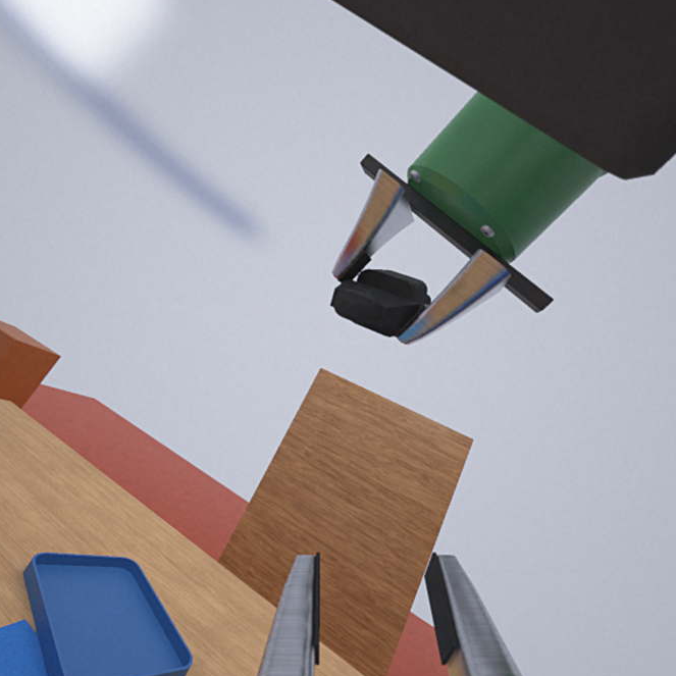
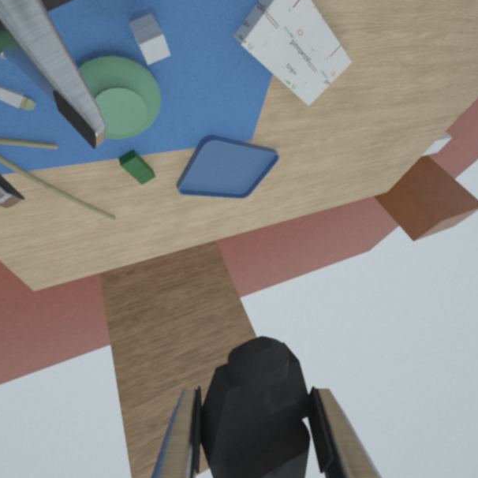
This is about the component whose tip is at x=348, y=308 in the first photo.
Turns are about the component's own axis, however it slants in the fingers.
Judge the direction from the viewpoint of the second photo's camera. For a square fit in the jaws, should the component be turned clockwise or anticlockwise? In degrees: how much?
23° clockwise

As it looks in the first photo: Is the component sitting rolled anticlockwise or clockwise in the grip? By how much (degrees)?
23° anticlockwise

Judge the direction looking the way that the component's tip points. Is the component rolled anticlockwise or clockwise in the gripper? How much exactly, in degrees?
23° clockwise

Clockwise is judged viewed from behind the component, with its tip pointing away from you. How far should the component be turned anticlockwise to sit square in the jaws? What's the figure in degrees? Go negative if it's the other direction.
23
